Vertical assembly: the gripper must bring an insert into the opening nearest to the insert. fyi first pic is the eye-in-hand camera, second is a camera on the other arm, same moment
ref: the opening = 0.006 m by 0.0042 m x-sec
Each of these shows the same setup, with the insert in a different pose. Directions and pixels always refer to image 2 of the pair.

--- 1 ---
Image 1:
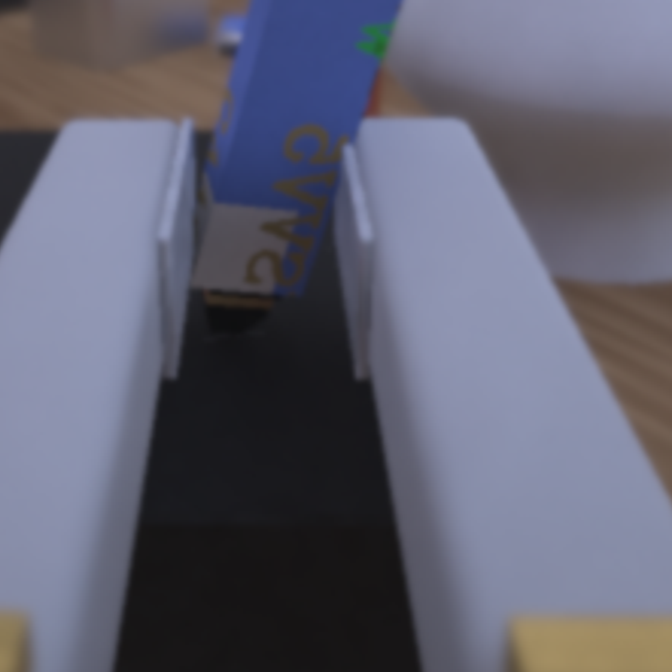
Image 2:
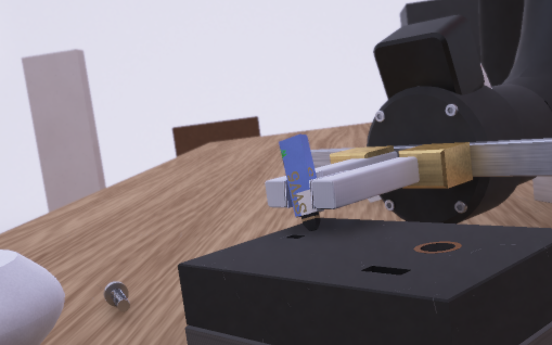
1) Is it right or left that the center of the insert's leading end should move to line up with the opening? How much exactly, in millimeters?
6.4 mm left

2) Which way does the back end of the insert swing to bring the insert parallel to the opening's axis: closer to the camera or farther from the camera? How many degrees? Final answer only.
16 degrees closer

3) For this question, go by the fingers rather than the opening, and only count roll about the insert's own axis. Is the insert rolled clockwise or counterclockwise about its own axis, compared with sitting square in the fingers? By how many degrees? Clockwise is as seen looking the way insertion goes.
11 degrees counterclockwise

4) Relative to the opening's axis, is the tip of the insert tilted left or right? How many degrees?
5 degrees right

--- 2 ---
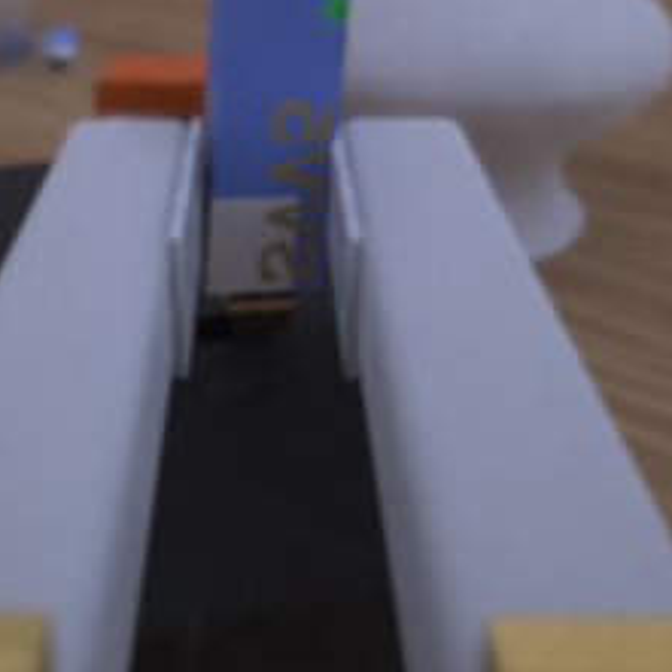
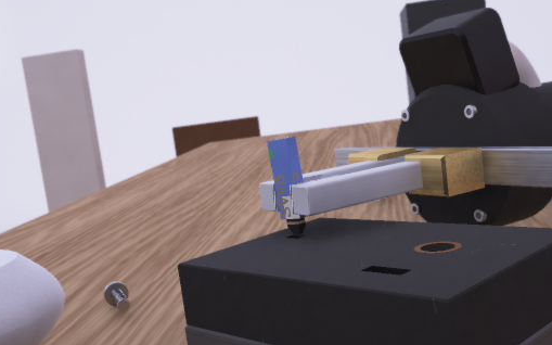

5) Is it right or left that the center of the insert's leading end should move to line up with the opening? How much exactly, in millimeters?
1.1 mm left

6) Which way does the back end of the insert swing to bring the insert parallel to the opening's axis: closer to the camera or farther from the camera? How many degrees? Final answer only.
3 degrees closer

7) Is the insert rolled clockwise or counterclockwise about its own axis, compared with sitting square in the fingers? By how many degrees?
13 degrees counterclockwise

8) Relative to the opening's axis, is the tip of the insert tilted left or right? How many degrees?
3 degrees right
